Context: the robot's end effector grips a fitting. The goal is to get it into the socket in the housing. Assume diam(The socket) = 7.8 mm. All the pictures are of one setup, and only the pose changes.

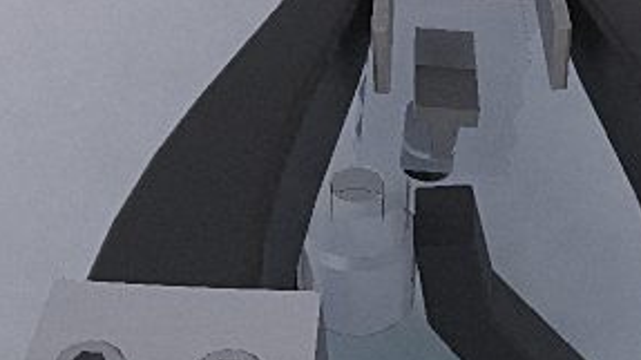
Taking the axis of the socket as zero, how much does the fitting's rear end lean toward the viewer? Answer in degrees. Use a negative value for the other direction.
-0.2
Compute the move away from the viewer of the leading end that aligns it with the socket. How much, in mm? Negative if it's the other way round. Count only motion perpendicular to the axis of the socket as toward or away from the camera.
-1
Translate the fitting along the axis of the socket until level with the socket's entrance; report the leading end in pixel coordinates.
[425, 182]

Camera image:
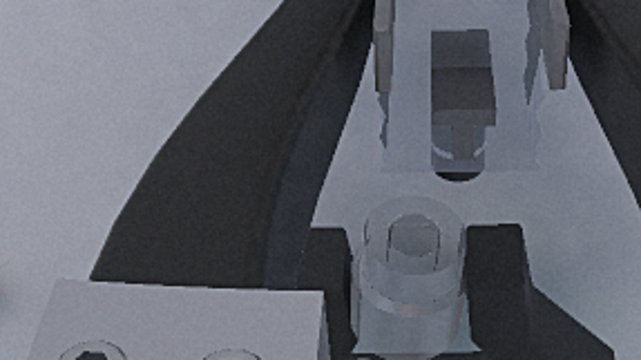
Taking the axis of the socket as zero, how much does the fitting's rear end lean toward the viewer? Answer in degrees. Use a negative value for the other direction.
-9.2
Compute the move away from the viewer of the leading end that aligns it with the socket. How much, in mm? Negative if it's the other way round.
-4
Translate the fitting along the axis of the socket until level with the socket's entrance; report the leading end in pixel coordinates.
[450, 219]

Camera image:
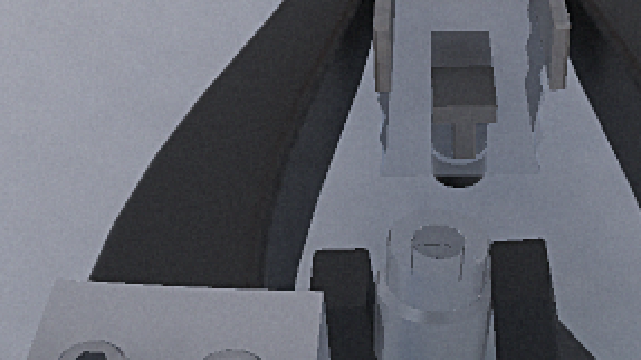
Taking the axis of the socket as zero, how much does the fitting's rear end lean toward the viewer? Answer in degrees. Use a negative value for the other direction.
-0.4
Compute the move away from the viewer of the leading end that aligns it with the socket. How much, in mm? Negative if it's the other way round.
0
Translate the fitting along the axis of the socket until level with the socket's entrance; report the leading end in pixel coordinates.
[452, 241]

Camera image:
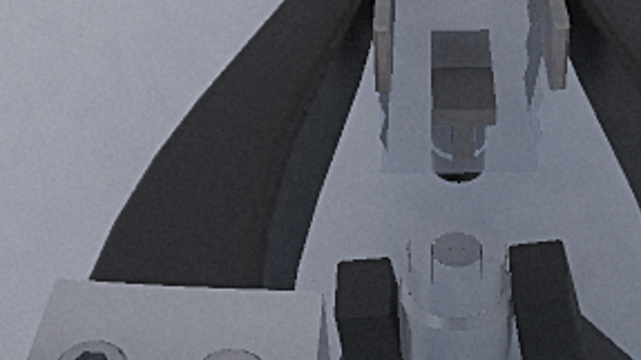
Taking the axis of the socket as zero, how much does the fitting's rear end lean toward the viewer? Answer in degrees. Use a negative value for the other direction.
-0.2
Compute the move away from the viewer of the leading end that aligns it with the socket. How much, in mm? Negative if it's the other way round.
0
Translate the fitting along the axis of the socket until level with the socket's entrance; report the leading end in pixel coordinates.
[457, 248]

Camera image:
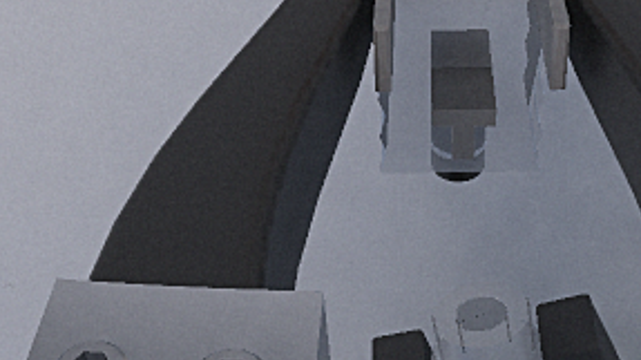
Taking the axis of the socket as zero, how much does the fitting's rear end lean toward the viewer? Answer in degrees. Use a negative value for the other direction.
5.2
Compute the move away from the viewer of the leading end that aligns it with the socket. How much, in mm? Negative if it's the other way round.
-3
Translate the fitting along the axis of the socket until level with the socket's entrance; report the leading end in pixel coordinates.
[480, 300]

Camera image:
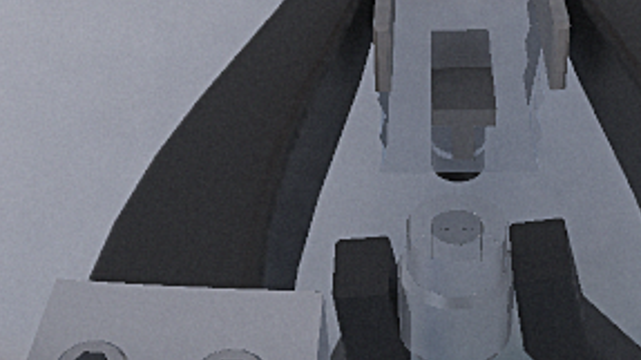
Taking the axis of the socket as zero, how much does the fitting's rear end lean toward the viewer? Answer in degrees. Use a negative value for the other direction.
0.0
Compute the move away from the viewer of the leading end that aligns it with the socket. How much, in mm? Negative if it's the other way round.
0
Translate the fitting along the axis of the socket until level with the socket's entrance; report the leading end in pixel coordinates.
[457, 225]

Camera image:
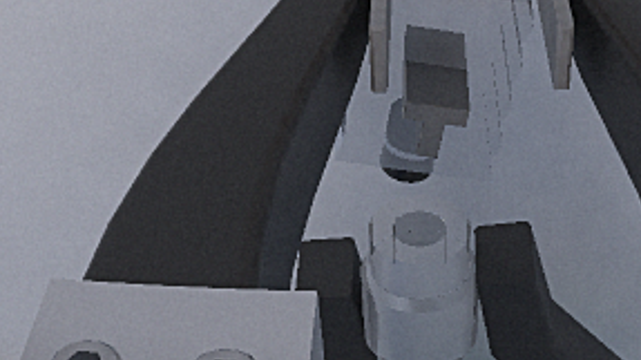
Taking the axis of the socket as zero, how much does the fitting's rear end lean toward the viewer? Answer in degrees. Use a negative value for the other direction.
-1.4
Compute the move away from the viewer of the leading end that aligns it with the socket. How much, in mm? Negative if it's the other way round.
0
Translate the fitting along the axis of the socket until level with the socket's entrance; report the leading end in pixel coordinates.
[407, 227]

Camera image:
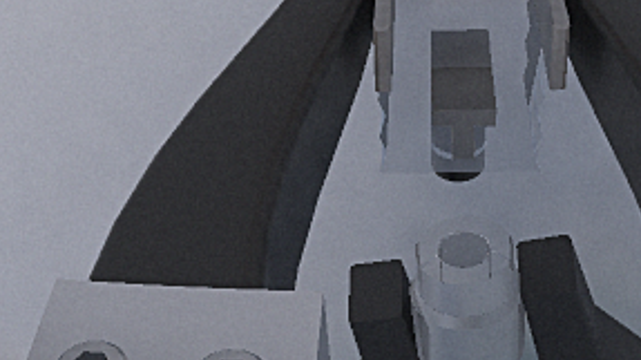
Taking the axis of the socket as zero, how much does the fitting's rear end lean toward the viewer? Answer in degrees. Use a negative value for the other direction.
-1.0
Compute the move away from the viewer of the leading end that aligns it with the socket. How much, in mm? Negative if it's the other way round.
1
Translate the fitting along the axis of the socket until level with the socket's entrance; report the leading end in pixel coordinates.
[464, 254]
